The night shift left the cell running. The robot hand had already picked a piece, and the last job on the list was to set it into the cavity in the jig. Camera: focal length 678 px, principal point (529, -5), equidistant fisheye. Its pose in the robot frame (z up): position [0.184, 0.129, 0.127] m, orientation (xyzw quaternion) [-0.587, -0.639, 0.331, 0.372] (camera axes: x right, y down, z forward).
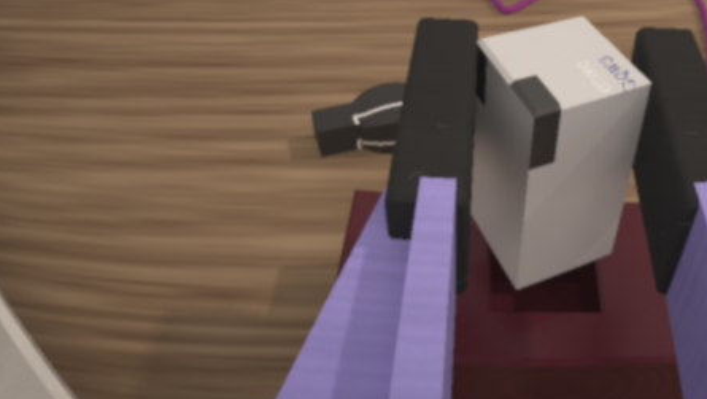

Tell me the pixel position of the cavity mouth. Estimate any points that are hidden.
(544, 266)
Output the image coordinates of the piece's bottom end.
(539, 236)
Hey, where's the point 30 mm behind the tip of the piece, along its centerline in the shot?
(555, 108)
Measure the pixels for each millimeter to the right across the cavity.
5.4
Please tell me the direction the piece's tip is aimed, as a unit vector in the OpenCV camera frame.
[-0.07, 0.86, 0.50]
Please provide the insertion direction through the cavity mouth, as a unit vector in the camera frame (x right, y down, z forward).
[-0.09, 0.86, 0.50]
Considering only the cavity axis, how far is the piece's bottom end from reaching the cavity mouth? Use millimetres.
7 mm
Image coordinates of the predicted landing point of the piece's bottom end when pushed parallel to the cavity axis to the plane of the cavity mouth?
(535, 260)
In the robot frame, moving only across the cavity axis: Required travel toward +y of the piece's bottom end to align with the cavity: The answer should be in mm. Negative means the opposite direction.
2
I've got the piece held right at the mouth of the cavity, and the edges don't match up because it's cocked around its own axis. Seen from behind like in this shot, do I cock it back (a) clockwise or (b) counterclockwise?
a
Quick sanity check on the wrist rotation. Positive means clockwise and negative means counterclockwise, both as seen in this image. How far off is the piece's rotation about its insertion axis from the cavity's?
-25°
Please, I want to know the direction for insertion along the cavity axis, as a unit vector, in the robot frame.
[0.00, 0.00, -1.00]
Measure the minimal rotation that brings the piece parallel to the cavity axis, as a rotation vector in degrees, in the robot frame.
[-1, 0, 0]
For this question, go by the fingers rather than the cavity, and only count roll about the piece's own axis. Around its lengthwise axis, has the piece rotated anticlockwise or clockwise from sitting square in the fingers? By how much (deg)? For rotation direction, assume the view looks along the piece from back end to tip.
Anticlockwise, 25°
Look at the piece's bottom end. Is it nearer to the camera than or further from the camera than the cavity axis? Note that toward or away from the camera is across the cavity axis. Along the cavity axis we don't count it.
Further
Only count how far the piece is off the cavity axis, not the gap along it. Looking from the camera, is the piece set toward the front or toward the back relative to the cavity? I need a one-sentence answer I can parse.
It is set toward the back.
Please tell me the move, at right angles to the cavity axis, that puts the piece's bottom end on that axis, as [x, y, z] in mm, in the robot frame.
[1.1, 1.6, 0.0]
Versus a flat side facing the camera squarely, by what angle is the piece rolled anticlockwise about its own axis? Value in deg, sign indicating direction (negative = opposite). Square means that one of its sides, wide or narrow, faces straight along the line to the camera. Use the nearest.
33
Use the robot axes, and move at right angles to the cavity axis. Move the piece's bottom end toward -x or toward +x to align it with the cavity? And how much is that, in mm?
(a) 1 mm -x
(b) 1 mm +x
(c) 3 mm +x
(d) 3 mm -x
b
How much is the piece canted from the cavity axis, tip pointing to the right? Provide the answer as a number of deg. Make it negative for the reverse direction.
1
